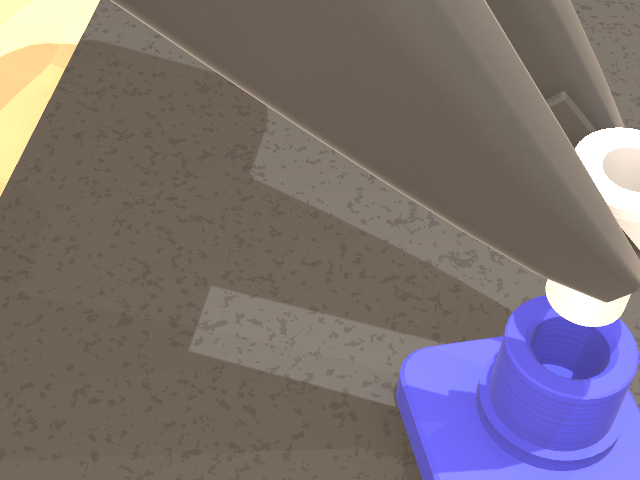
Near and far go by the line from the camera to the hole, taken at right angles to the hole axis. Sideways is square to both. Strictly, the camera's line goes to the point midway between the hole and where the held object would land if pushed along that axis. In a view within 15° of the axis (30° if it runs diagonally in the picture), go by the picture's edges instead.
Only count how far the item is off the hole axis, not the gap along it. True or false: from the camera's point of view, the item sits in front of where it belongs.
False
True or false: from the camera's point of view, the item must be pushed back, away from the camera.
False
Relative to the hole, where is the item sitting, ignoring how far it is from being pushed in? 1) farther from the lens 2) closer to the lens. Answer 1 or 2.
1
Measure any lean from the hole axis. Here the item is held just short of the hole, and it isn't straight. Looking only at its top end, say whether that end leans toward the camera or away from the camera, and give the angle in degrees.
Toward the camera, 2.5°
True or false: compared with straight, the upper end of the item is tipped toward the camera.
True
